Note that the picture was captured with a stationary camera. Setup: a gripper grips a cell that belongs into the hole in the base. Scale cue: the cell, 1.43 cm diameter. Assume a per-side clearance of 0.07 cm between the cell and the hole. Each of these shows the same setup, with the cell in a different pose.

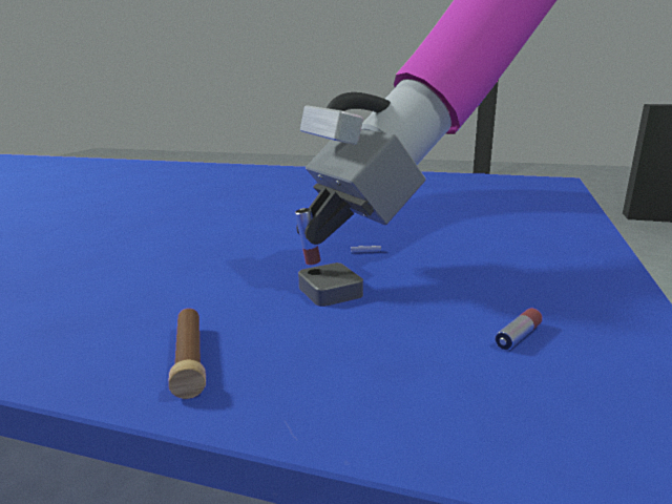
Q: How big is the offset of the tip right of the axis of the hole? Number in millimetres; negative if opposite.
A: -2
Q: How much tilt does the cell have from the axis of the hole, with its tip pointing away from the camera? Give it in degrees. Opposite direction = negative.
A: 3
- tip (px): (313, 261)
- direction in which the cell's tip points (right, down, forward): [0.15, 0.90, 0.41]

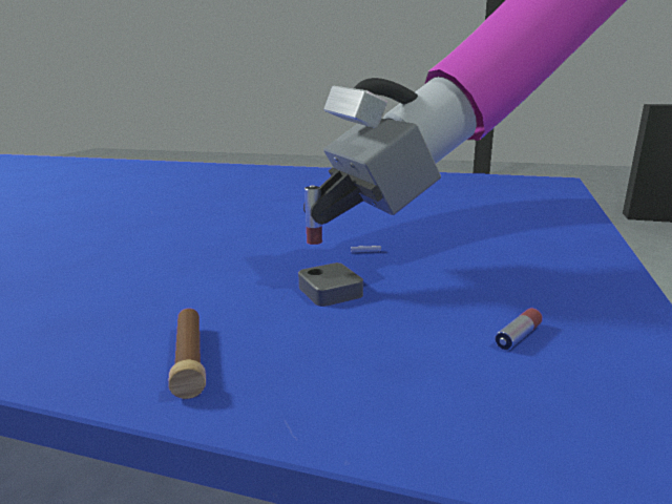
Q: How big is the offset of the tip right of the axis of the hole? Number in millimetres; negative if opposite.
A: 0
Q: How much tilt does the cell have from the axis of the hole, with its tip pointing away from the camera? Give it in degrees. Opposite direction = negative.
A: 0
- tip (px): (314, 242)
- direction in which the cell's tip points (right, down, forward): [0.01, 0.93, 0.36]

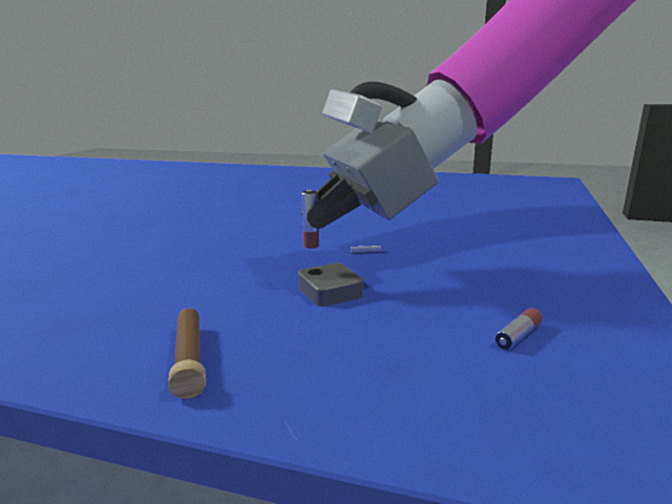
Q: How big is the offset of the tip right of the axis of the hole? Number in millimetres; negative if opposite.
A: -3
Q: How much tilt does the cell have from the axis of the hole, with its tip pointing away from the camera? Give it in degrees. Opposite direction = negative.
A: 1
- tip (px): (311, 246)
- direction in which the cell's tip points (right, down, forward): [0.00, 0.93, 0.38]
